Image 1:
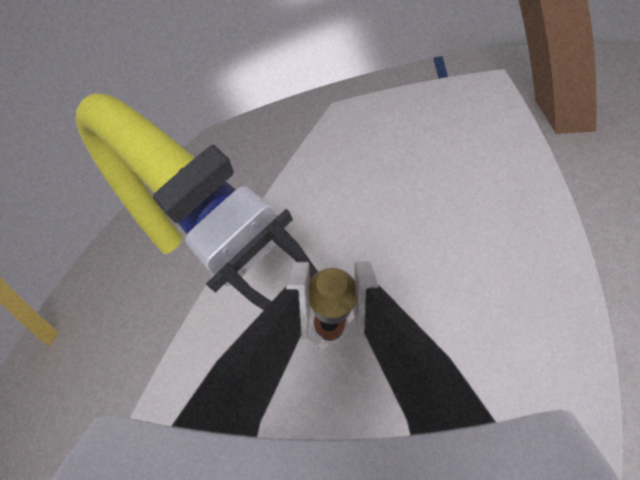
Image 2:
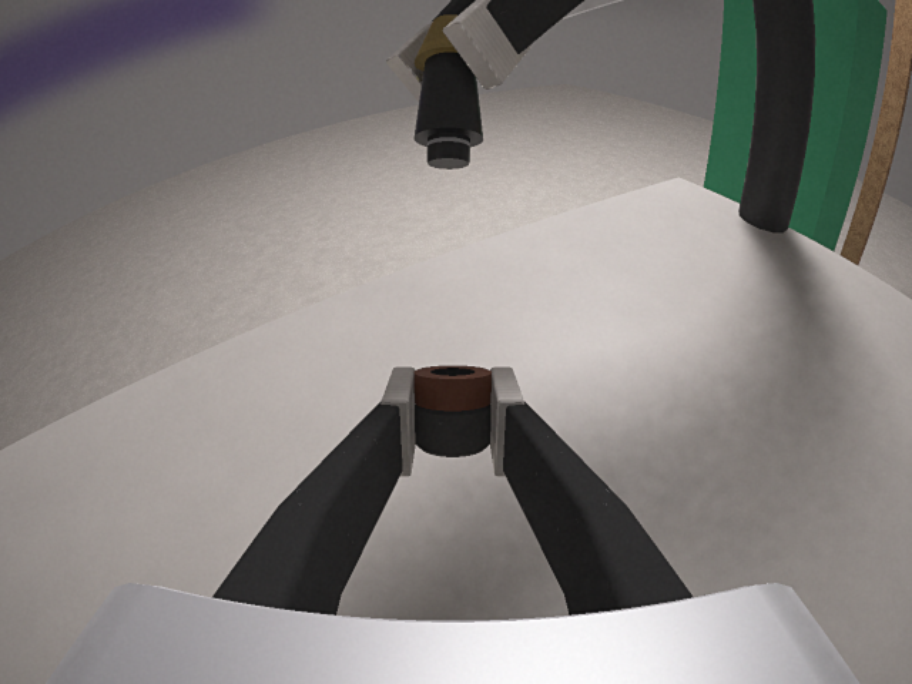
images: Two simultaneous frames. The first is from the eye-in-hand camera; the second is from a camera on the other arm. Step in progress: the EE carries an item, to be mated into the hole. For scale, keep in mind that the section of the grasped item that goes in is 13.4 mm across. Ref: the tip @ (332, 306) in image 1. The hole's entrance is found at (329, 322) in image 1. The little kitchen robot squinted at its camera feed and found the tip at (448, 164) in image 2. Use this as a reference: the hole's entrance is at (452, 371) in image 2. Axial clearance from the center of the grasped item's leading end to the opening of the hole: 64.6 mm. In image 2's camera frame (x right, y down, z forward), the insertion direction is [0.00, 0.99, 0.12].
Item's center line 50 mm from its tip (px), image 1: (331, 284)
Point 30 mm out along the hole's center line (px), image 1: (328, 315)
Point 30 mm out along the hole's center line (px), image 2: (452, 273)
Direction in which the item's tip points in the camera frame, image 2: [-0.01, 0.99, 0.11]
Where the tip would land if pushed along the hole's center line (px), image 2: (448, 370)
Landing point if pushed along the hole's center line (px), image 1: (332, 322)
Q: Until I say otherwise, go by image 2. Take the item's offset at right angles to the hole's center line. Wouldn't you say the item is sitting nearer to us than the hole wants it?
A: No
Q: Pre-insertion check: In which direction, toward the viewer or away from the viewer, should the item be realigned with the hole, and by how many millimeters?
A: Toward the viewer, 2 mm
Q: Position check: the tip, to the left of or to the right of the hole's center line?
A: Left
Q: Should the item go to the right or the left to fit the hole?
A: It should go to the right.
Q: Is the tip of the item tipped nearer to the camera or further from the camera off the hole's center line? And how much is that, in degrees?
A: Nearer, 0.7°
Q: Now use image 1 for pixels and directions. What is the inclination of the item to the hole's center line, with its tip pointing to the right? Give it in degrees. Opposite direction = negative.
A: 0.0
